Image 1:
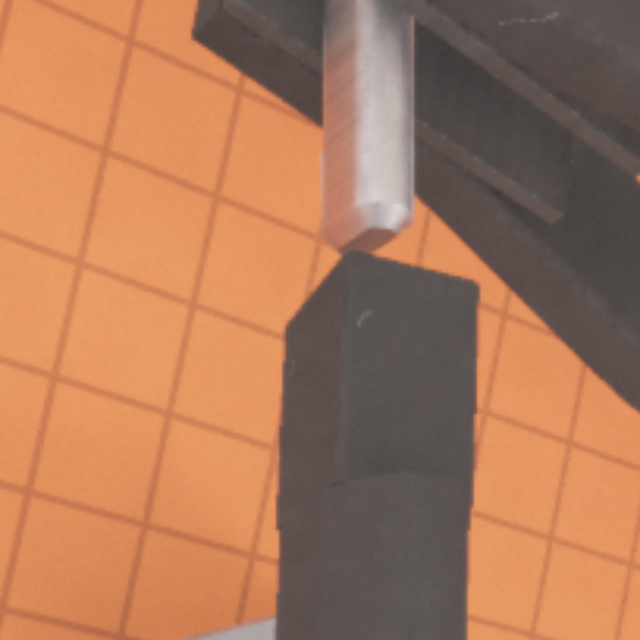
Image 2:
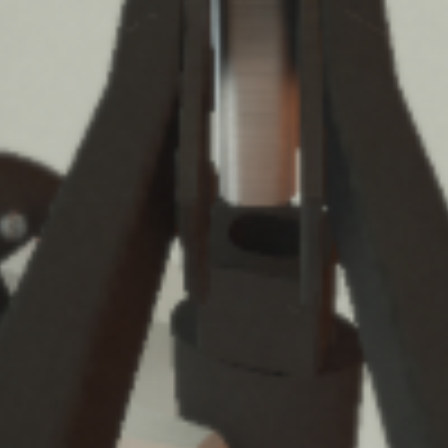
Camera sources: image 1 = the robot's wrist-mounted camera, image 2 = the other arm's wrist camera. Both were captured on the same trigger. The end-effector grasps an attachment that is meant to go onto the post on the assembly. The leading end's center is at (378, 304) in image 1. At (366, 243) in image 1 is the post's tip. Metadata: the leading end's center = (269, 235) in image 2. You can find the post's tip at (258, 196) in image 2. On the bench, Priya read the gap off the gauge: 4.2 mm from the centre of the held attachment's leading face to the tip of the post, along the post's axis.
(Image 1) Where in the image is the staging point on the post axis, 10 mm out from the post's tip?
(365, 360)
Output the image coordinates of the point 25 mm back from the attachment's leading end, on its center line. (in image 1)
(367, 592)
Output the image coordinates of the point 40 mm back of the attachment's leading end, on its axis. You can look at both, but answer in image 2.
(267, 424)
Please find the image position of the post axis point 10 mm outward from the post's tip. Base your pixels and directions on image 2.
(259, 255)
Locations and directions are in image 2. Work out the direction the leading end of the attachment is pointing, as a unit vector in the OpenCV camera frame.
[0.02, -0.77, -0.63]
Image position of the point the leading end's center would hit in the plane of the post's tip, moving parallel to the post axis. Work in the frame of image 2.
(269, 209)
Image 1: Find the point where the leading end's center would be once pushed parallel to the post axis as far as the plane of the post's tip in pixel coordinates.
(378, 256)
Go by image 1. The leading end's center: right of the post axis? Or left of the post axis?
Right
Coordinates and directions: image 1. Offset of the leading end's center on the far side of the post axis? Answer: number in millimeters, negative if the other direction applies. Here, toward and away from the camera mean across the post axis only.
2
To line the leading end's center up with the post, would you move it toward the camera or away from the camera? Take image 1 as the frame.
Toward
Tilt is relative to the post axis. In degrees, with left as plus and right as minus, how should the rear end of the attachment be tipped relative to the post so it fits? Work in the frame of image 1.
-2°
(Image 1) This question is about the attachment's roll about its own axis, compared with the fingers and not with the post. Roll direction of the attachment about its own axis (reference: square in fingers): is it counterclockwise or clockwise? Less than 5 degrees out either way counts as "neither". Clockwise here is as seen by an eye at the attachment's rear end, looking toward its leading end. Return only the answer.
Clockwise
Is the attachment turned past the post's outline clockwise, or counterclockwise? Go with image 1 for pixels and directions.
counterclockwise
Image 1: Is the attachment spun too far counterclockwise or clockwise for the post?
Counterclockwise
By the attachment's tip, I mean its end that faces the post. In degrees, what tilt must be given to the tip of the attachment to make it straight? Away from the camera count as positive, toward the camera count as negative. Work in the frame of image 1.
-2°
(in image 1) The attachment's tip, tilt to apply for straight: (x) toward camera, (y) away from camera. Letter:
x
